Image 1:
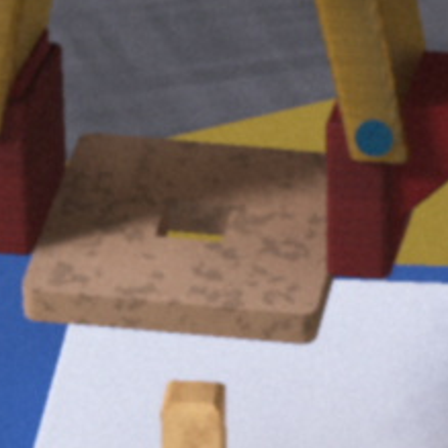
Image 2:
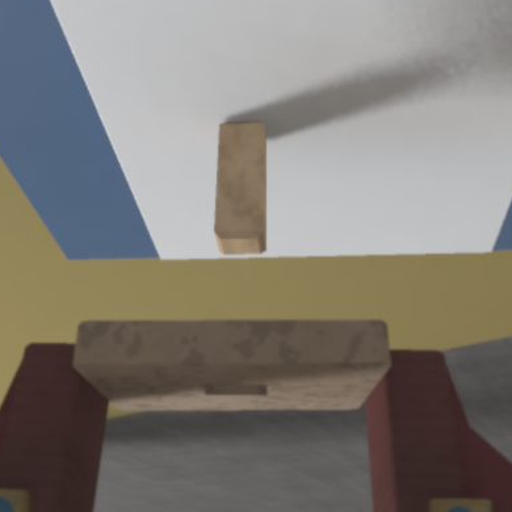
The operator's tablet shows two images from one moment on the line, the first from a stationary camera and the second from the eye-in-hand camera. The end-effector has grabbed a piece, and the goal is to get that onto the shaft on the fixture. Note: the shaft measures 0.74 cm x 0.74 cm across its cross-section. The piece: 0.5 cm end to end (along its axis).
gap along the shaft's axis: 17 mm
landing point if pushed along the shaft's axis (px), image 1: (198, 372)
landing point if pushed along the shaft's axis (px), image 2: (239, 233)
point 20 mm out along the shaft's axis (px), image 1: (188, 247)

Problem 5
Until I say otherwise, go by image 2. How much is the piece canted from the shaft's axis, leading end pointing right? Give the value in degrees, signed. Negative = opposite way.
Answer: -1.0

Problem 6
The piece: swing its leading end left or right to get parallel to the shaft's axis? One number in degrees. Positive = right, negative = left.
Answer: +1.0
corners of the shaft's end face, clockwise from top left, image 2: (220, 239), (257, 238), (260, 254), (224, 254)
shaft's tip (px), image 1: (192, 391)
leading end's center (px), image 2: (236, 352)
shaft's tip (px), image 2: (240, 246)
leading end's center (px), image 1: (195, 252)

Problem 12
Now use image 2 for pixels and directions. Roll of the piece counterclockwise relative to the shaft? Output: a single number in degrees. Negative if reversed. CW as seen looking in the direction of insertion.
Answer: -4.5

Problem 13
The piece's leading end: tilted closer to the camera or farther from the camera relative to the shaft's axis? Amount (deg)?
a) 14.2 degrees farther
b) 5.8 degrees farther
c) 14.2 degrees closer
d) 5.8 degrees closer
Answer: d

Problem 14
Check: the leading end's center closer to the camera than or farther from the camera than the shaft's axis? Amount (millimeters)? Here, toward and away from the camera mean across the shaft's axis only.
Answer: closer, 5 mm
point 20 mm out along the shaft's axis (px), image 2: (237, 387)

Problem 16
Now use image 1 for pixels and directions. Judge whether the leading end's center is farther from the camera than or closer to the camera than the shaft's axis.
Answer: farther

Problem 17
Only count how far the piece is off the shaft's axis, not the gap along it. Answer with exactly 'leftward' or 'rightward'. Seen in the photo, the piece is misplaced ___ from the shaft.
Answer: rightward

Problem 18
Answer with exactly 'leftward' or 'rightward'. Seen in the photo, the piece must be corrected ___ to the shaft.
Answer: leftward
